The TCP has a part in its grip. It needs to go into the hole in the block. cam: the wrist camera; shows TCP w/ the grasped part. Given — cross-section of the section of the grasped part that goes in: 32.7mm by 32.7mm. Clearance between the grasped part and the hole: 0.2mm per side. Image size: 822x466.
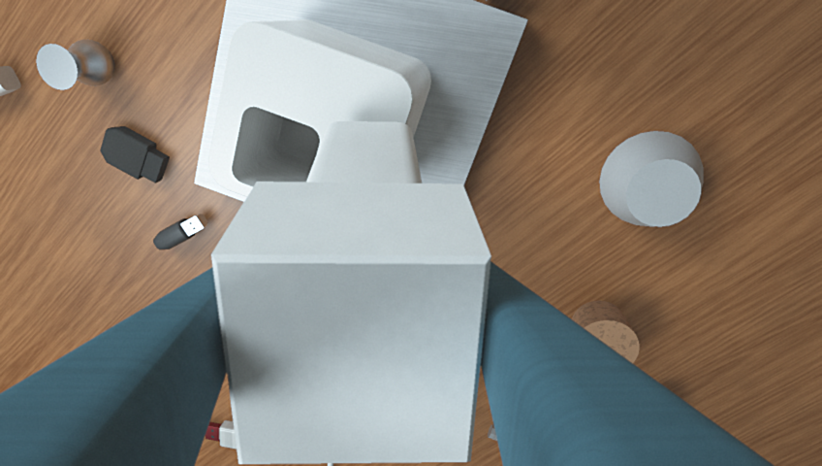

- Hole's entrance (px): (274, 155)
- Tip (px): (369, 164)
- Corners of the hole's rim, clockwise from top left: (244, 102), (323, 130), (303, 205), (229, 178)
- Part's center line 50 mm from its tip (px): (365, 213)
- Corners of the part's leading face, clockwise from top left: (324, 120), (413, 122), (410, 204), (327, 203)
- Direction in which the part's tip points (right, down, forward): [-0.04, -0.41, 0.91]
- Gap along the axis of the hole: 9 mm
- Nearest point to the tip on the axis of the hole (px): (266, 160)
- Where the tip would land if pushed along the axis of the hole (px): (373, 158)
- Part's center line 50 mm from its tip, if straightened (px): (333, 205)
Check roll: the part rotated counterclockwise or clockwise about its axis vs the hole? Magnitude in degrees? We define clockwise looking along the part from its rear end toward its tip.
Counterclockwise, 17°
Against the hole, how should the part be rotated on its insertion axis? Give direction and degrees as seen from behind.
Clockwise 17°
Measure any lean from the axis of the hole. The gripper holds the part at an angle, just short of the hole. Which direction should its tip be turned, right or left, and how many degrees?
Right, 11 degrees
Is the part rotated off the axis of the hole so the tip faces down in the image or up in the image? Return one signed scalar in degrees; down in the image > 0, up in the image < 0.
-3
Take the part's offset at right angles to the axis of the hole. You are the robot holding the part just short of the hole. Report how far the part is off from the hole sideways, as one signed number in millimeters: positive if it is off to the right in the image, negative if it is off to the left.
+41 mm
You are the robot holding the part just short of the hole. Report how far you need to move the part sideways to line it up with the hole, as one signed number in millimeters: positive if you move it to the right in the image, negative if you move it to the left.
-41 mm
